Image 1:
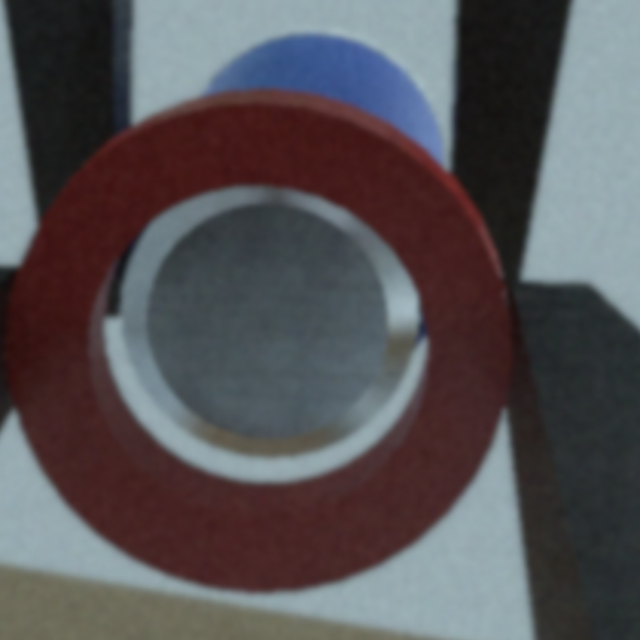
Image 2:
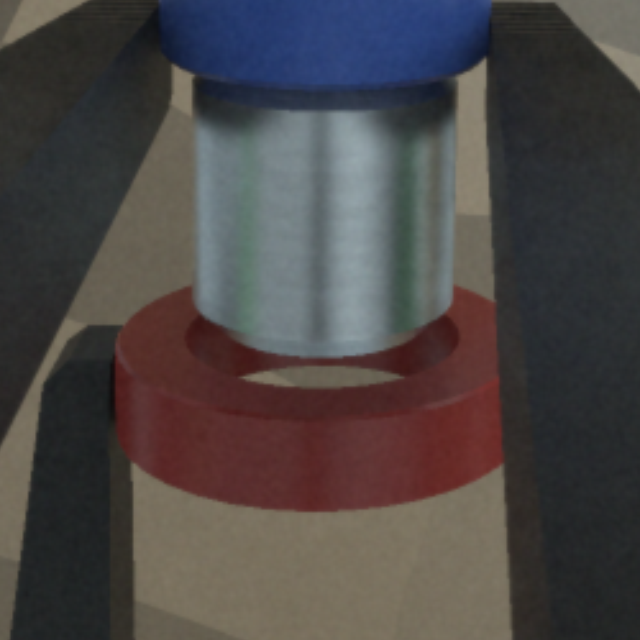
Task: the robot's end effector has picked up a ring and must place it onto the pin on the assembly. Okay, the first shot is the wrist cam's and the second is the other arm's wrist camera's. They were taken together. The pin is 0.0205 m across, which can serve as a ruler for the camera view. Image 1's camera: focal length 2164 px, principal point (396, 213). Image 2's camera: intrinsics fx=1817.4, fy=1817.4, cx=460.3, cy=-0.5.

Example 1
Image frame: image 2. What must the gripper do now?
It's lined up and straight, so slide it straight on.
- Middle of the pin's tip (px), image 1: (267, 322)
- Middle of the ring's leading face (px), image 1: (266, 327)
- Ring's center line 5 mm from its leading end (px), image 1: (260, 345)
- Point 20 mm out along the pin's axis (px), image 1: (244, 403)
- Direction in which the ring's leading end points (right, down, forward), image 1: [0.01, -0.19, 0.98]
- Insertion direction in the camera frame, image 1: [0.01, -0.19, 0.98]
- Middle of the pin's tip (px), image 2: (323, 317)
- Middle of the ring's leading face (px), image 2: (323, 333)
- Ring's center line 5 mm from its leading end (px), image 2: (322, 392)
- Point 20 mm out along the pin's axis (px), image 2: (320, 551)
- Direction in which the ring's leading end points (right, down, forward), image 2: [0.02, -0.98, -0.19]
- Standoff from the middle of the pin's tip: 1.3 mm
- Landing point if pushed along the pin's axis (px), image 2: (323, 317)
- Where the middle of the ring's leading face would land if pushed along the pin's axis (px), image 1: (267, 322)
